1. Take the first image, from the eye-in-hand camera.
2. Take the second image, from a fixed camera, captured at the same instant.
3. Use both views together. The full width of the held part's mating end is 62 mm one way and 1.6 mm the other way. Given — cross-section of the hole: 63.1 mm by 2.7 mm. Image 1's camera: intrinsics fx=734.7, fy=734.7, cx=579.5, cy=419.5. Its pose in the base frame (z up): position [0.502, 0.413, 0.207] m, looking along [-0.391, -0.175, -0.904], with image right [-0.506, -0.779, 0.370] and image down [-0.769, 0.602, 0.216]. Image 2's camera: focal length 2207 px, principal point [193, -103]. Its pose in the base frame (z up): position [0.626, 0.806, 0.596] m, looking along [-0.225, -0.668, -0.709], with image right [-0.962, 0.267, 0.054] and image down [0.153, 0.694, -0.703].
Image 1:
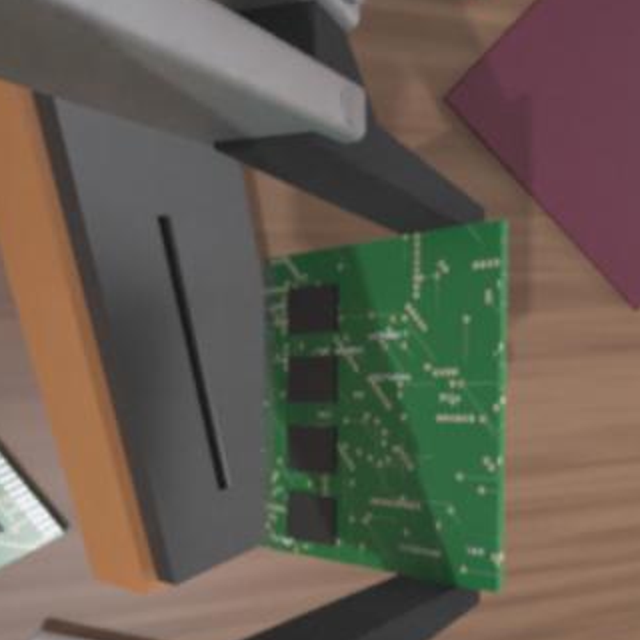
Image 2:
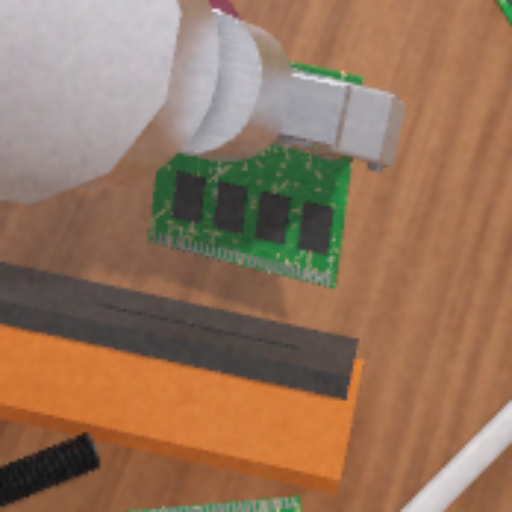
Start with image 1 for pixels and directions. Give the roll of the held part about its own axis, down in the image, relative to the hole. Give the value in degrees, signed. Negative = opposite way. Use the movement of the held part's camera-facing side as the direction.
-15
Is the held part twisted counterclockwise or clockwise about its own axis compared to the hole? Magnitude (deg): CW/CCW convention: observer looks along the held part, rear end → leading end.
15° clockwise
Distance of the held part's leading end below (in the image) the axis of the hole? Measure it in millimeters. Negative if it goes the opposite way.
8.8
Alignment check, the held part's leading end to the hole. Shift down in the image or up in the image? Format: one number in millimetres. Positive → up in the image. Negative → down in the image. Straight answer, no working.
8.8
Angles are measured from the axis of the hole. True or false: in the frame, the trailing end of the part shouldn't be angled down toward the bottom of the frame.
False
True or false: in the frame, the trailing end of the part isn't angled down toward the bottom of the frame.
True
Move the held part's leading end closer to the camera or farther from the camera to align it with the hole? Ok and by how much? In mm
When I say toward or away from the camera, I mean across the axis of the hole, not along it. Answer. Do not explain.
2.6 mm closer
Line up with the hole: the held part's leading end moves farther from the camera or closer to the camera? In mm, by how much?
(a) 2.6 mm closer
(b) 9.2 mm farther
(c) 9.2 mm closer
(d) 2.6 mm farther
a
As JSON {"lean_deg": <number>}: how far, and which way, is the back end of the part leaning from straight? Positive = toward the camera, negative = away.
{"lean_deg": 3}
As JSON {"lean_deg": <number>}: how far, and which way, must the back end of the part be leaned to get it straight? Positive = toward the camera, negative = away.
{"lean_deg": -3}
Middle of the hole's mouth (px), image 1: [195, 359]
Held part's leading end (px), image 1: [266, 403]
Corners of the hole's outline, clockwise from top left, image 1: [157, 216], [169, 215], [229, 487], [219, 491]
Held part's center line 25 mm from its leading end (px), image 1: [342, 404]
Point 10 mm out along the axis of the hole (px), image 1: [222, 360]
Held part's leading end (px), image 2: [240, 264]
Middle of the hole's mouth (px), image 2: [198, 325]
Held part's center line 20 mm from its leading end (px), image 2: [248, 202]
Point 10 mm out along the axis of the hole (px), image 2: [204, 295]
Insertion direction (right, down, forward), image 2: [-0.18, 0.98, 0.13]
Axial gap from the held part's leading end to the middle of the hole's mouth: 21.8 mm
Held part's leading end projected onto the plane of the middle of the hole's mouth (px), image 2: [227, 332]
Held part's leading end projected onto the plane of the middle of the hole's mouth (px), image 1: [204, 398]
